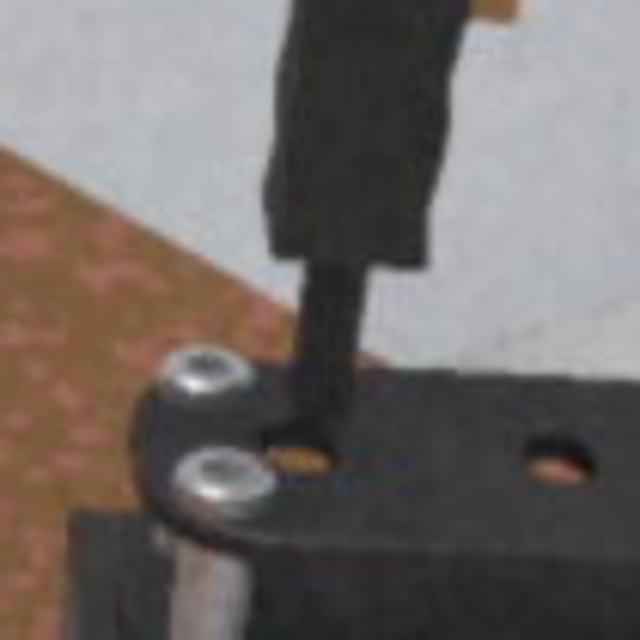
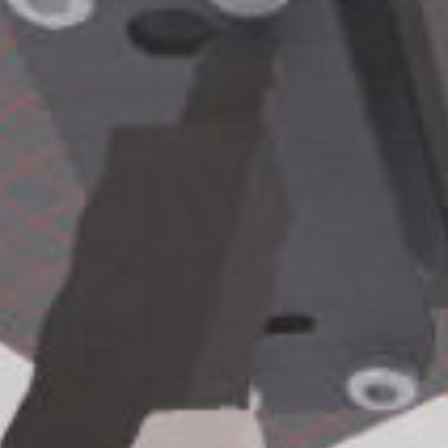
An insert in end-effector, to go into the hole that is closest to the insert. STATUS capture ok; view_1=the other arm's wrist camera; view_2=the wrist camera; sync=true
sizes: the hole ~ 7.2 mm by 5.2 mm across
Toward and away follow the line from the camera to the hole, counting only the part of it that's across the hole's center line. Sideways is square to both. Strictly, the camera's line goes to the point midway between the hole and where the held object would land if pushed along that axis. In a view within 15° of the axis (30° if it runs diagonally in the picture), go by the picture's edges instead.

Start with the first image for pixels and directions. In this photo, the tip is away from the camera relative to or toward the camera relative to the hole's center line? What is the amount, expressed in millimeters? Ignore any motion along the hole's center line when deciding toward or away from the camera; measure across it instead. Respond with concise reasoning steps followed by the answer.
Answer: The first image: tip at (318, 396), hole at (299, 445)
The second image: tip at (239, 55), hole at (172, 33)
Let g be the gap along the axis, d the offset away from the first image's camera, and s the offset to the right in the first image
s ≈ 0.9 mm
In the first image it looks 3.6 mm out along the axis: 0.88 g + 0.47 d = 3.6
In the second image it looks 5.4 mm across the axis (right is positive): 0.94 d + 0.33 s = 5.4
Solving: g = 1.2 mm, d = 5.4 mm
Answer: 5.4 mm away
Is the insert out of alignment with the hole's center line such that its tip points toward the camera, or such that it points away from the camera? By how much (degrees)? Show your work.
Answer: If it were straight, the insert would be seen about 63° from end-on
It's seen about 63° from end-on
Its tail end leans 63 - 63 = 0°
Answer: 0°
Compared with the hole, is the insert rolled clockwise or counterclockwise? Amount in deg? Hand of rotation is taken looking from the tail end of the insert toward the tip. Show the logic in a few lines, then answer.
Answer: Across its tip, its midline runs from (287, 394) to (348, 399)
Matched to the hole, that would run from (287, 394) to (348, 398)
So it's rolled about 2° clockwise
Answer: 2° clockwise
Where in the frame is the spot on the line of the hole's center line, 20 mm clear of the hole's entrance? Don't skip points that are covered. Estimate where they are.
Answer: (334, 178)
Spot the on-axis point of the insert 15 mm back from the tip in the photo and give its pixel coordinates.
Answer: (346, 200)
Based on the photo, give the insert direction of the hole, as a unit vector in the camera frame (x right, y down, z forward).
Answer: [-0.10, 0.83, 0.54]
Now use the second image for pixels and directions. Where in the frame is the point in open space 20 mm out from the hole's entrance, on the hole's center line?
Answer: (105, 220)
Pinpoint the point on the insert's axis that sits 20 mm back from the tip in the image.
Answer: (183, 247)
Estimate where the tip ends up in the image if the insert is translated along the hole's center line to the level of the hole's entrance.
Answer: (242, 46)
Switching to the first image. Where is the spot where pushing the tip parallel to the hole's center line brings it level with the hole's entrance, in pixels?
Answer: (316, 411)
